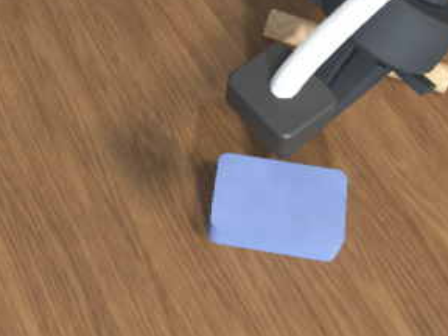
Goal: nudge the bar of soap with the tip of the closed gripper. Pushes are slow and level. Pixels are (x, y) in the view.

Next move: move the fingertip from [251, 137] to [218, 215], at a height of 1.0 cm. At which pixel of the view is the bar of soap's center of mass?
[277, 206]

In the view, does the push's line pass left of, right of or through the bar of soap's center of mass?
Left of it

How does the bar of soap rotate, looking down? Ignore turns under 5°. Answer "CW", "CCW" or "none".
CCW
